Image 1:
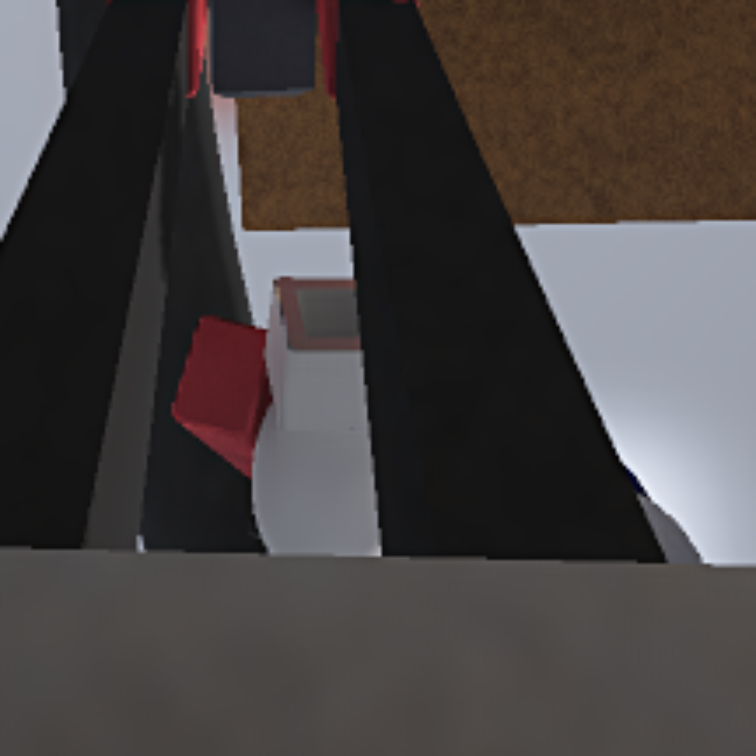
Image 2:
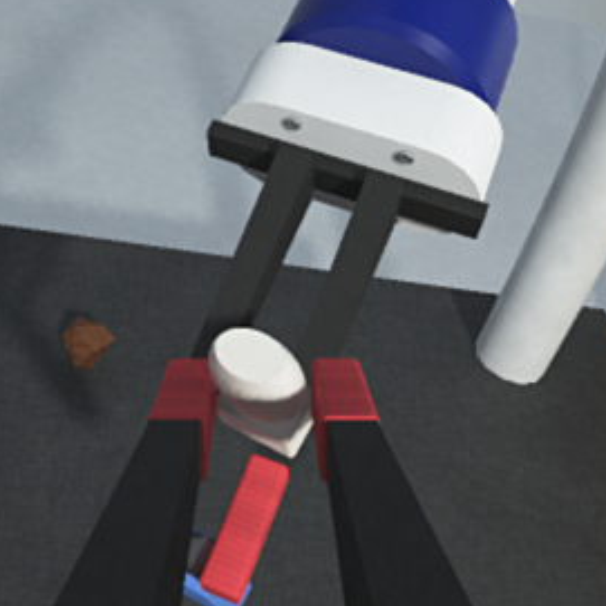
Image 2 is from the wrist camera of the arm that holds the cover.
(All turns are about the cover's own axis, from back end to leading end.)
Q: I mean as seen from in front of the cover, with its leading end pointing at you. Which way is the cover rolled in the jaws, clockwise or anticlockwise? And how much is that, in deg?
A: Anticlockwise, 30 degrees

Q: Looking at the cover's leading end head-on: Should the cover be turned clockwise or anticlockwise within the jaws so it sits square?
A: Clockwise
